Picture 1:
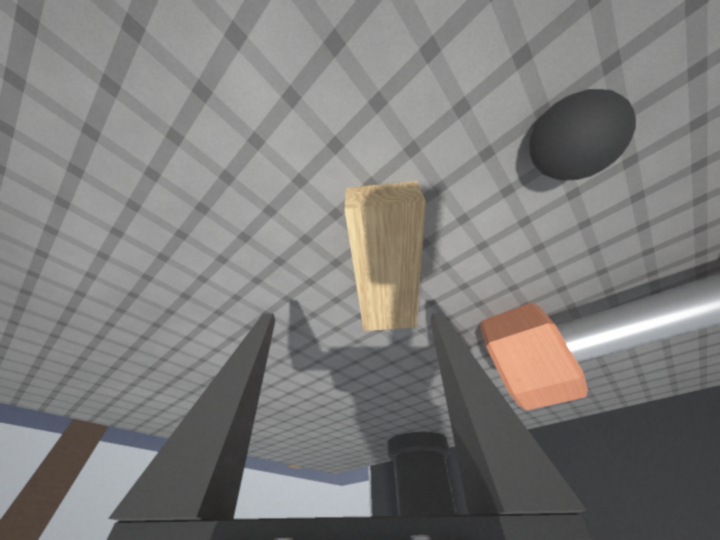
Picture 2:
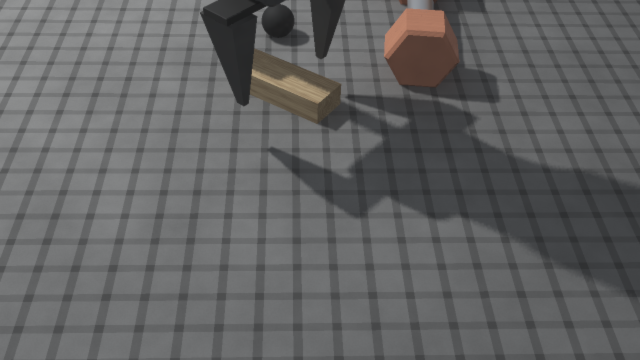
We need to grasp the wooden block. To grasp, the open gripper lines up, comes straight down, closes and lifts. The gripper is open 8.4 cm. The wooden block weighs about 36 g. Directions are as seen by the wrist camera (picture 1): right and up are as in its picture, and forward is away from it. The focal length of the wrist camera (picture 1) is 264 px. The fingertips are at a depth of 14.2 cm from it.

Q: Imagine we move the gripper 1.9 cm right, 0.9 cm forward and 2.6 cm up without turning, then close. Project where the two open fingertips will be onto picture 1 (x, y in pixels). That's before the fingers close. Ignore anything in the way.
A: (313, 266) and (460, 267)

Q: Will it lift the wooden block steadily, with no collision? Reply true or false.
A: true

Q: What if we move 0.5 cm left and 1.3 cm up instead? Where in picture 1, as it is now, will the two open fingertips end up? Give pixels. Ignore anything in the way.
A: (264, 291) and (421, 292)

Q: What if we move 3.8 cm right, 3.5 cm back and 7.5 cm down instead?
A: (340, 519) and (547, 515)
